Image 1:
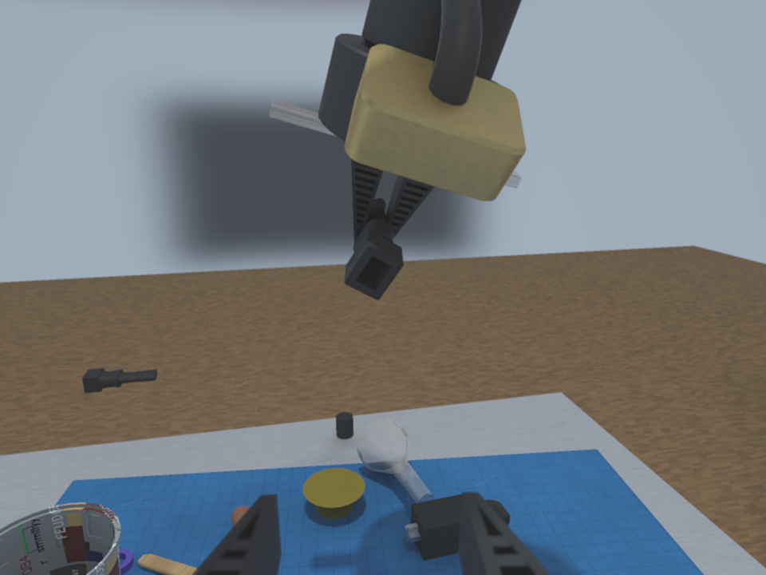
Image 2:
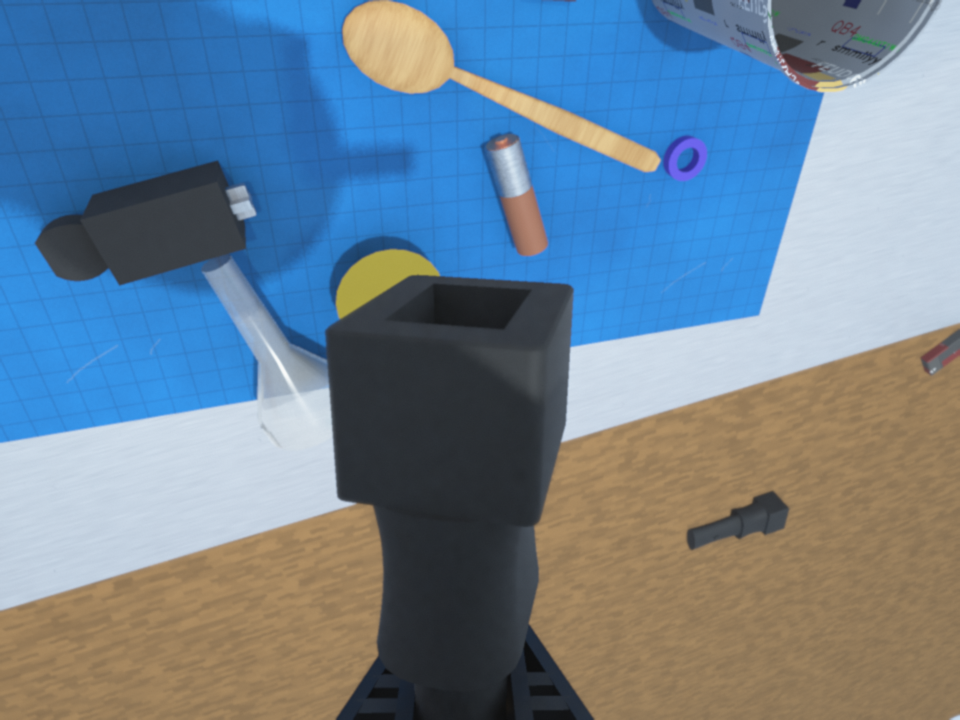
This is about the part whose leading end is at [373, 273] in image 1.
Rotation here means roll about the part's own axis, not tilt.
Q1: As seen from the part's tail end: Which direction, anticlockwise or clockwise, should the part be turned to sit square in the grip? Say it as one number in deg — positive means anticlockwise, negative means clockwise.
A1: -15
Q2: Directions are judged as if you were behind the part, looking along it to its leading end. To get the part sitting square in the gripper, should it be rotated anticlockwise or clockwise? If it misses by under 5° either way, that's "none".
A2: Clockwise
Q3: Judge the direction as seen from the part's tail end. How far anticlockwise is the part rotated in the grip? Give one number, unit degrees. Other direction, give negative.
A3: 15
